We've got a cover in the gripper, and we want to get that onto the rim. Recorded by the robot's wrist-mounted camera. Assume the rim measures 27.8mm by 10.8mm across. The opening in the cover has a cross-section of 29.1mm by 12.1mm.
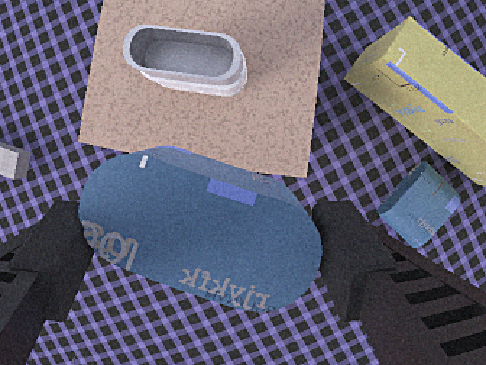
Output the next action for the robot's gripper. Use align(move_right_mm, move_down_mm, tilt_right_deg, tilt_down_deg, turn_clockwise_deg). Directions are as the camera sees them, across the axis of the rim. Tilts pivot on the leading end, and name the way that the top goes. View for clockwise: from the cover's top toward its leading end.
align(-8.5, -31.9, -1, 0, -11)
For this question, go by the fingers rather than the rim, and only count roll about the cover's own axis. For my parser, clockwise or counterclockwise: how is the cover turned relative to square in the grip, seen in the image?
clockwise
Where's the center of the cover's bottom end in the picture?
(211, 203)
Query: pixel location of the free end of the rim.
(180, 51)
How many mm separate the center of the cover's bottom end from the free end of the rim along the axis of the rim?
Can't tell exactly from nearly end-on: probably 11 to 23 mm. A side view would help.
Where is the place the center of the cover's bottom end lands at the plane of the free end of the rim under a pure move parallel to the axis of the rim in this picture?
(217, 191)
